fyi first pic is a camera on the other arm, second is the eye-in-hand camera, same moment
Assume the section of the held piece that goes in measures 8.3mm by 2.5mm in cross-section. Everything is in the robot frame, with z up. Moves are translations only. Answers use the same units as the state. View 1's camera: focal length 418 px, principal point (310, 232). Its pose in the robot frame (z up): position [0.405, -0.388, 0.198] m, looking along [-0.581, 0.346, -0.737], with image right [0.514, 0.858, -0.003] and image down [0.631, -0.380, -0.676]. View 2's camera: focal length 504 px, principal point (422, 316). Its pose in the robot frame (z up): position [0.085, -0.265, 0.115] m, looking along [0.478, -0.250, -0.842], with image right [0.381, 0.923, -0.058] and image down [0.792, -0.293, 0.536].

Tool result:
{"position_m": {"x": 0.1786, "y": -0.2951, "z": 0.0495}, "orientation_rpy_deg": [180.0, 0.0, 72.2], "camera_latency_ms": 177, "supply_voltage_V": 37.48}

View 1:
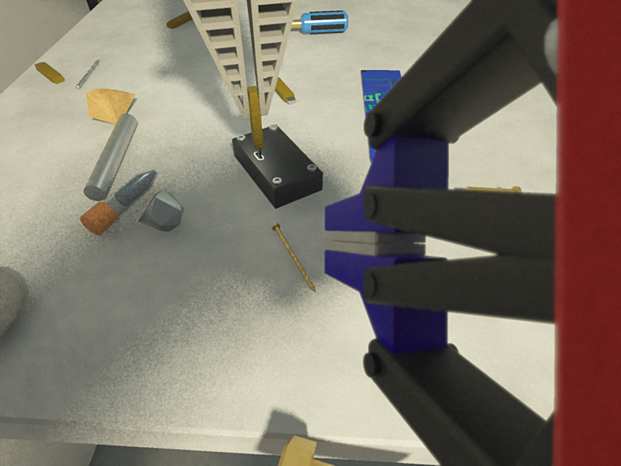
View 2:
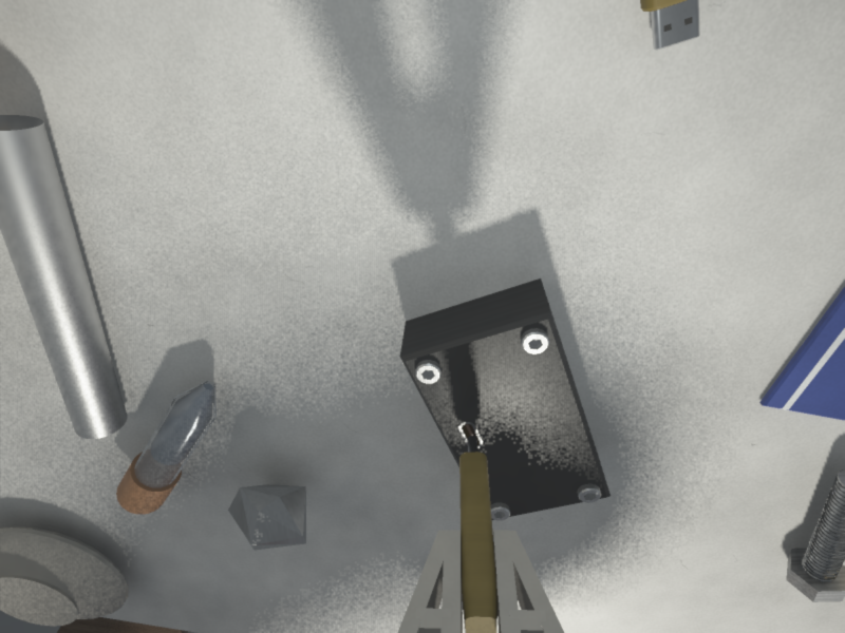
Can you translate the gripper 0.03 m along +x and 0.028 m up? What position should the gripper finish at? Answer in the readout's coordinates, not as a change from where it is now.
{"x": 0.2086, "y": -0.2951, "z": 0.0775}
